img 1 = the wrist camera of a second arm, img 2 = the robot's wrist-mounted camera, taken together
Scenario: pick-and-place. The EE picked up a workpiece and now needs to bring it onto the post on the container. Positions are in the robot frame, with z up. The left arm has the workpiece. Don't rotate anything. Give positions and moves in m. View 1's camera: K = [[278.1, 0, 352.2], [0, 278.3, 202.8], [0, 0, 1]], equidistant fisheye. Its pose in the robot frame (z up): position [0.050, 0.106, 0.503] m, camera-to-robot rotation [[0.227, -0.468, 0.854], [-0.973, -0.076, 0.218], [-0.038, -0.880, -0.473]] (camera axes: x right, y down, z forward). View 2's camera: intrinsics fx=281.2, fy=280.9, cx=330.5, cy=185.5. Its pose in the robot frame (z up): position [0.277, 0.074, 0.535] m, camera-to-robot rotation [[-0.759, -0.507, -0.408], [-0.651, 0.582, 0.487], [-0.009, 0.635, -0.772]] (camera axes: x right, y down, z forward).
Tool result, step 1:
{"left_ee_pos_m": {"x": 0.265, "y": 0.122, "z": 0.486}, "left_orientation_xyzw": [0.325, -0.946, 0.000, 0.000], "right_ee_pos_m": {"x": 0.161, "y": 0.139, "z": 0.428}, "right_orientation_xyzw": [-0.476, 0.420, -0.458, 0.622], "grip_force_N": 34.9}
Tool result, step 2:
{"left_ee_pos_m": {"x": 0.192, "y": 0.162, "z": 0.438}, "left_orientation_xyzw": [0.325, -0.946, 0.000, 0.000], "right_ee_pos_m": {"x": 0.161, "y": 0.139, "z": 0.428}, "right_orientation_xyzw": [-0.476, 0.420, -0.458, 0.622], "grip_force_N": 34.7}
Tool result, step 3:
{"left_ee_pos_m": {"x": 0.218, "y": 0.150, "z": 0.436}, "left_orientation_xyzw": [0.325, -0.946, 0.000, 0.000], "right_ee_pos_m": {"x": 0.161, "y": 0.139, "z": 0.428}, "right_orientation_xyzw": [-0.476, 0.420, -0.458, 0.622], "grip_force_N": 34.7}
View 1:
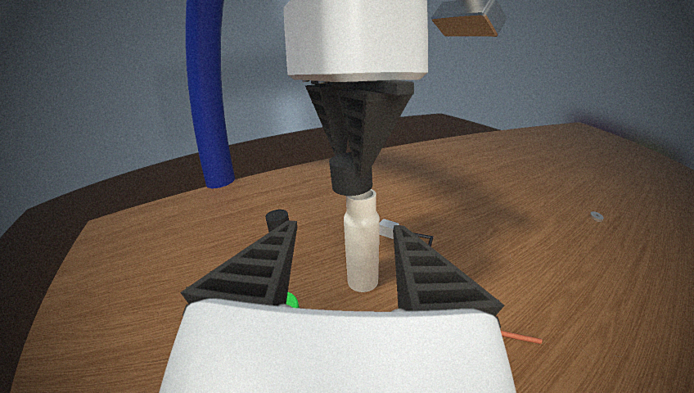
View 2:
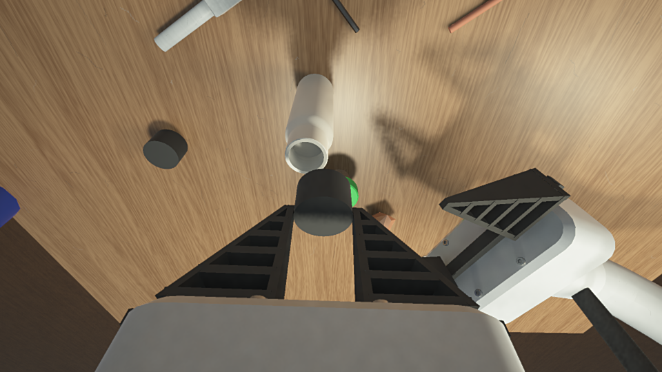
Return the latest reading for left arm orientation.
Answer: [0.325, -0.946, 0.000, 0.000]
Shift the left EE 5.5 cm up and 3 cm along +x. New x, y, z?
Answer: {"x": 0.248, "y": 0.150, "z": 0.491}
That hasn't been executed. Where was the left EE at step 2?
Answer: {"x": 0.192, "y": 0.162, "z": 0.438}
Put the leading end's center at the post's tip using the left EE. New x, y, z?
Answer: {"x": 0.233, "y": 0.147, "z": 0.424}
